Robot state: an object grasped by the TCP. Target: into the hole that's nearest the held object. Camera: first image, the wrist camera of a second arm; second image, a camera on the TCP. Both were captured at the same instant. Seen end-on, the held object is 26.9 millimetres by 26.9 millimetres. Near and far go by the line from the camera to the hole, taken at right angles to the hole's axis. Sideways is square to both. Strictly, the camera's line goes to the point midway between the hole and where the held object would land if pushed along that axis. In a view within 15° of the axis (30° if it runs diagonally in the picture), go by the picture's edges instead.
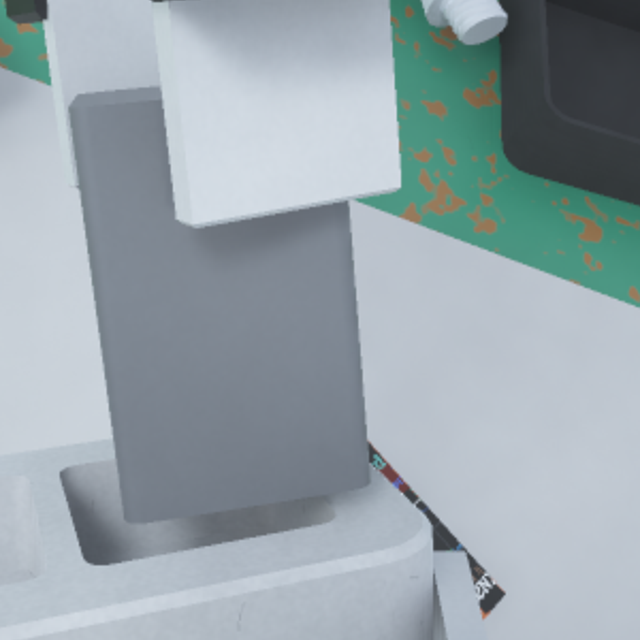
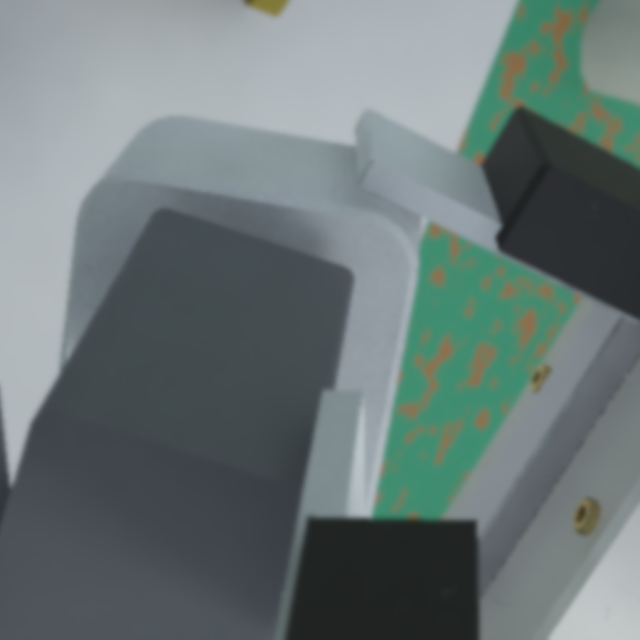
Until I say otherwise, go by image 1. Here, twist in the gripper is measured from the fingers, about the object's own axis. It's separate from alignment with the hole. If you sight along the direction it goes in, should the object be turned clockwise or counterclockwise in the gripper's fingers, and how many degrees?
Counterclockwise, 19 degrees

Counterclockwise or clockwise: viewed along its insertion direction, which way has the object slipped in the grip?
It has slipped clockwise in the grip.

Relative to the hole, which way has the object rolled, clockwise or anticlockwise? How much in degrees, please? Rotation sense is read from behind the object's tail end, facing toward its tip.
9° clockwise

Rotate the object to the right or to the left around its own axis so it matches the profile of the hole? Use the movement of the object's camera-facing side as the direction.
right

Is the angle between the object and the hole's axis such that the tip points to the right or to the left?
right

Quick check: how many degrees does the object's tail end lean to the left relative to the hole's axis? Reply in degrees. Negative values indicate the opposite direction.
3

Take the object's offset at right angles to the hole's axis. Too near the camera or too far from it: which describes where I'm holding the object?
Too far from it.

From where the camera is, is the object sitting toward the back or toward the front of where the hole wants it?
back

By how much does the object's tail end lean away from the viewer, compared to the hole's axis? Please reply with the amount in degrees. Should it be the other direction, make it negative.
-1
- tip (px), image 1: (237, 457)
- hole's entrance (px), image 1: (189, 492)
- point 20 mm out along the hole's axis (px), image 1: (180, 327)
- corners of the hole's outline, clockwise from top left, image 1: (57, 468), (268, 434), (342, 520), (86, 569)
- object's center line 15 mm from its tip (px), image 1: (224, 336)
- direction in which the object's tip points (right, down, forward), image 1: [0.09, 0.97, 0.22]
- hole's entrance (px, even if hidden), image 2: (227, 357)
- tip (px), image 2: (226, 327)
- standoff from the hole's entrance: 3.3 mm
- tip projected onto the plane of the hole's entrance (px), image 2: (231, 315)
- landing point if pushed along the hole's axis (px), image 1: (238, 482)

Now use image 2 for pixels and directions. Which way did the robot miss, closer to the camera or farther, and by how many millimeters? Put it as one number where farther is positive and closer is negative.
-5.9 mm
